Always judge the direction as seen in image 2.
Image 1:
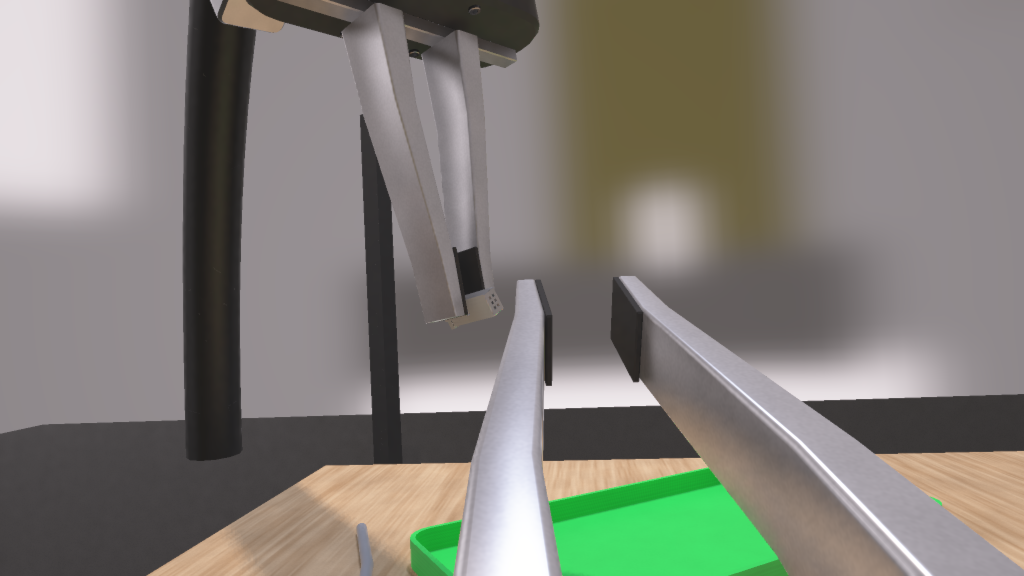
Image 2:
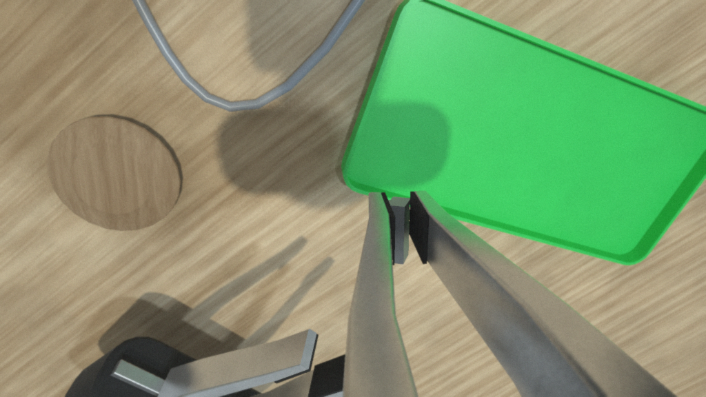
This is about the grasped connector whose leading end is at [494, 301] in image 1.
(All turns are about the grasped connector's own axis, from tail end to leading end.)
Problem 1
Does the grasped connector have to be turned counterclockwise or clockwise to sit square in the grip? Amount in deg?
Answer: 23° counterclockwise
